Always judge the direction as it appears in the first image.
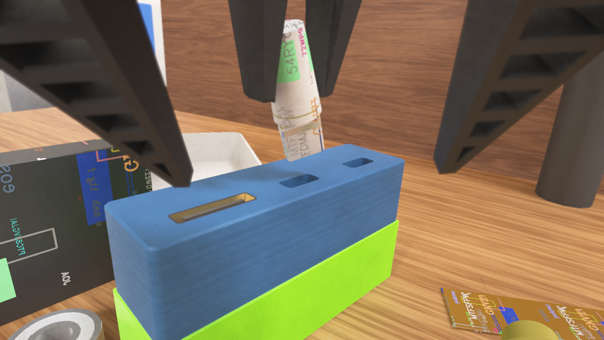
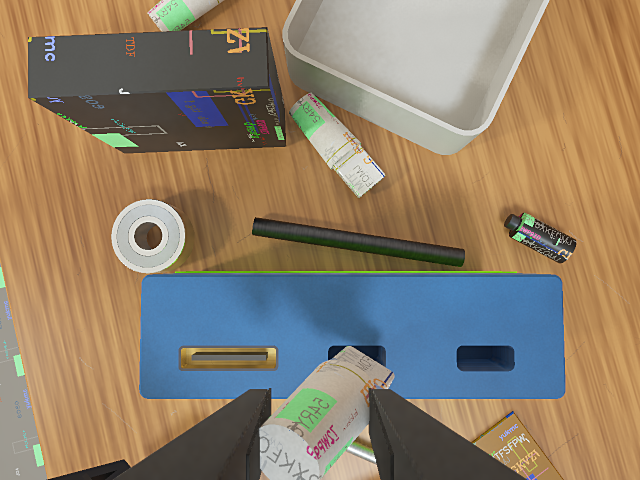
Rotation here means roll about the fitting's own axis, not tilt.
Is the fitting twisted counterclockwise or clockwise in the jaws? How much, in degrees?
25 deg clockwise
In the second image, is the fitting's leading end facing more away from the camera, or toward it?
away
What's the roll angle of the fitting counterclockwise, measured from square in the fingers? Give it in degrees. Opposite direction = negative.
-25
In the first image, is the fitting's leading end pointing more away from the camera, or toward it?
away
